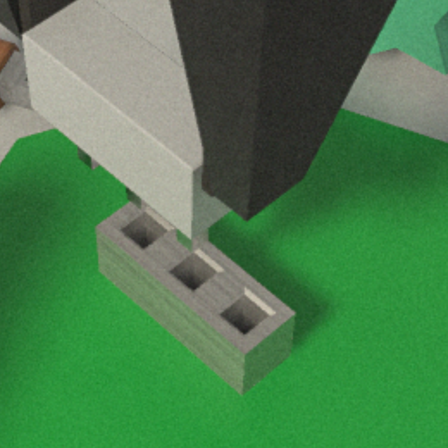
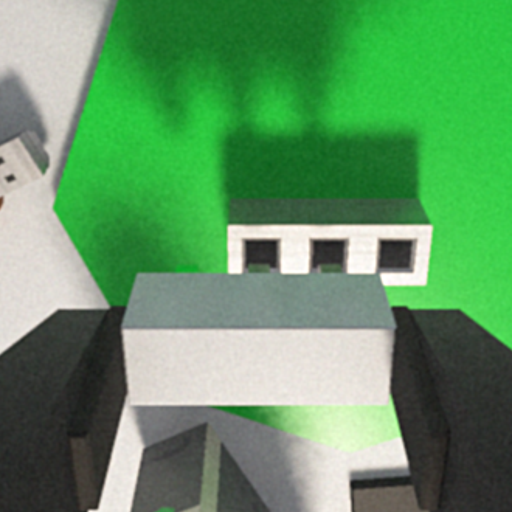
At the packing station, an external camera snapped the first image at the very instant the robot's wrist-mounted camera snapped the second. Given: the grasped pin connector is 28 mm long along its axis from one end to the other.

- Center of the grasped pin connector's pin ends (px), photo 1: x=142, y=198
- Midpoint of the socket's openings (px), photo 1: x=193, y=269
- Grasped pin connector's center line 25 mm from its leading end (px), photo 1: x=137, y=90
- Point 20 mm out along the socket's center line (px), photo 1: x=194, y=190
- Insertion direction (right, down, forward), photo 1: [-0.02, 0.53, 0.85]
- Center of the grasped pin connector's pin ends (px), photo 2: x=258, y=273
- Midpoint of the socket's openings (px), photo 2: x=328, y=255
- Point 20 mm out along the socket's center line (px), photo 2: x=339, y=313
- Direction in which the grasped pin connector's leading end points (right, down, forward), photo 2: [0.00, -0.46, 0.89]
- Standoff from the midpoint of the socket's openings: 7 mm
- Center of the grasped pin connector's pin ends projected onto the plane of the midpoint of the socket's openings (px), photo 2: x=258, y=255
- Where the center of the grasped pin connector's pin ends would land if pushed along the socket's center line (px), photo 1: x=143, y=225
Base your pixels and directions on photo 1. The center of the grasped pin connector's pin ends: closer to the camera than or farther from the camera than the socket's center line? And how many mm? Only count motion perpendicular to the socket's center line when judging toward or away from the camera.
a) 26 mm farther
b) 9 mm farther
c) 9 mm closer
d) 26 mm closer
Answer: b
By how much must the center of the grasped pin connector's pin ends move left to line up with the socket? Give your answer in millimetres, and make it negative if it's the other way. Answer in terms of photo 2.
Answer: -12
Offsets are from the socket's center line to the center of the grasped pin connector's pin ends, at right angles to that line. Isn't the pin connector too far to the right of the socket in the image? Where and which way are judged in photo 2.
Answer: No
